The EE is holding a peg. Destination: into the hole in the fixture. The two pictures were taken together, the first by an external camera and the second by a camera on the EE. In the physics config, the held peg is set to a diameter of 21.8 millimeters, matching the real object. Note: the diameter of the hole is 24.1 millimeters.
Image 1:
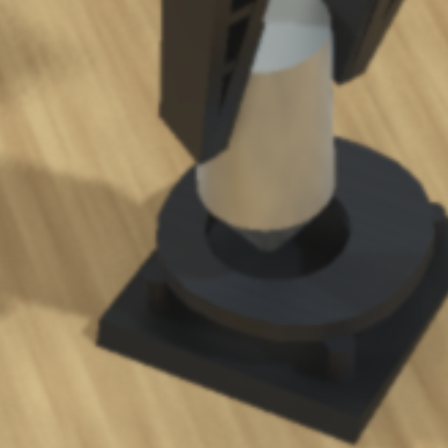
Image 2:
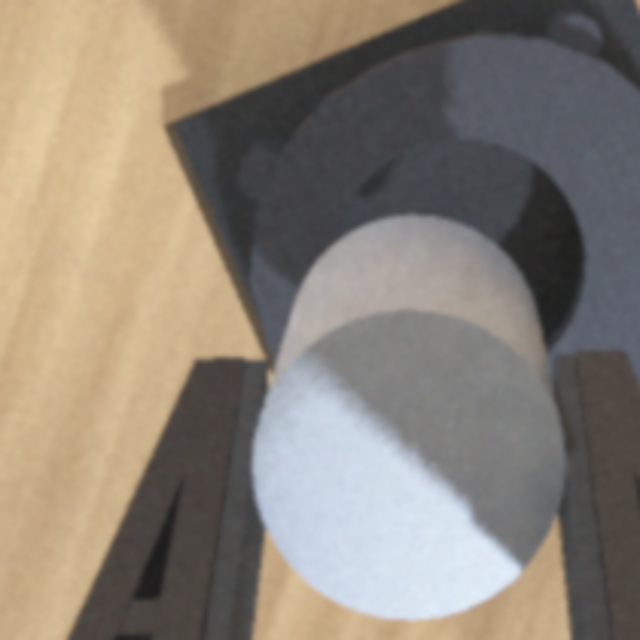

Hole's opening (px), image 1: [278, 228]
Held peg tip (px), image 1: [269, 240]
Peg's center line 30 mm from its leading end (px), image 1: [262, 102]
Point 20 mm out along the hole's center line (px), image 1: [273, 138]
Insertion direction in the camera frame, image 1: [-0.03, 0.62, 0.78]
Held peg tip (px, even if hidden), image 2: [416, 302]
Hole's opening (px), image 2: [460, 263]
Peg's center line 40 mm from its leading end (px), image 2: [410, 438]
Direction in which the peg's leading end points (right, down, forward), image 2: [-0.01, -0.02, 1.00]
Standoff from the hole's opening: 2.2 mm
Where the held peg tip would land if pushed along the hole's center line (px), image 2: [416, 296]
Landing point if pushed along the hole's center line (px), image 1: [269, 250]

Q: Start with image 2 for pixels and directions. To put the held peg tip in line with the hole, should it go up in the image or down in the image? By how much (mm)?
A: Up, 3.1 mm

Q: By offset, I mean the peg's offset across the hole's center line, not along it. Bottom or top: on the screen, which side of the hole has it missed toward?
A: bottom

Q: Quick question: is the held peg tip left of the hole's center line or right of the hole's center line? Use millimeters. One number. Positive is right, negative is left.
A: -4.2

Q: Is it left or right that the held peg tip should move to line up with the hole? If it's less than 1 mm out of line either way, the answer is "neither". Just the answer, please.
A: Right

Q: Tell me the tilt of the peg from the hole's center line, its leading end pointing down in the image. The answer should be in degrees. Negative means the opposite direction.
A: 0

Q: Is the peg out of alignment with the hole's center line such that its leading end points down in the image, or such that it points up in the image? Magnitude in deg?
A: 0°
